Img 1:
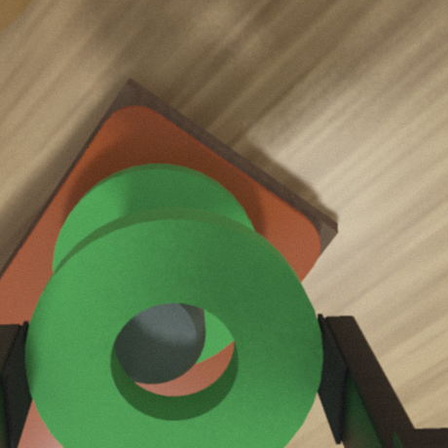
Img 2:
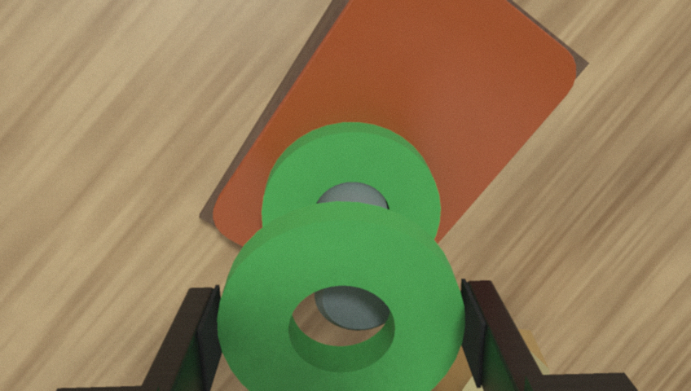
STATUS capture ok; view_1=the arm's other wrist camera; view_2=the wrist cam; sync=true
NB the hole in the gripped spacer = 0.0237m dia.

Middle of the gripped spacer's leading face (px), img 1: [174, 341]
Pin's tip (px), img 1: [150, 337]
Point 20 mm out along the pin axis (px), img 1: [145, 383]
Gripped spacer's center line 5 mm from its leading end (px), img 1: [174, 352]
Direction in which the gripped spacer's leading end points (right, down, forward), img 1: [-0.01, -0.25, 0.97]
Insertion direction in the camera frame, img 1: [0.00, -0.23, 0.97]
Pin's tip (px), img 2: [360, 298]
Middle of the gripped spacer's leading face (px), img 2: [341, 305]
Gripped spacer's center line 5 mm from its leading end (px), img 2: [341, 318]
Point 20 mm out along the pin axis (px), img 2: [366, 354]
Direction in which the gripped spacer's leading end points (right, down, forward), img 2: [-0.03, -0.42, 0.91]
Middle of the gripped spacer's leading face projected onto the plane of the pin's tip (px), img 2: [340, 299]
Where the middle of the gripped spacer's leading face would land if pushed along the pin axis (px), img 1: [174, 336]
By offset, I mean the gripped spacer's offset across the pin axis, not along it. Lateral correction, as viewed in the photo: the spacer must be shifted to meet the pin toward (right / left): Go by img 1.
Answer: Left
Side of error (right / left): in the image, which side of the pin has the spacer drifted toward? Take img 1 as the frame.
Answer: Right
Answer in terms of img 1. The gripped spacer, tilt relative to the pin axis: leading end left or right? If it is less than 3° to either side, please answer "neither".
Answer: neither
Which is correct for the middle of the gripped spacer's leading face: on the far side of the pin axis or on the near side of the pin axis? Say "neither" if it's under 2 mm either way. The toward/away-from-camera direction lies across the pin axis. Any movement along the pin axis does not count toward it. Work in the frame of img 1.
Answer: neither
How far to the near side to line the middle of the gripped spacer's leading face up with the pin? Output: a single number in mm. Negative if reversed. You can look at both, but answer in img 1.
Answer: -0.5
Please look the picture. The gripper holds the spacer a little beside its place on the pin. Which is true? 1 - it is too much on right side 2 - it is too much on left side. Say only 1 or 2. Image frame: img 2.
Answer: 2
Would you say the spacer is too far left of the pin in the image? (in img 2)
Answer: Yes
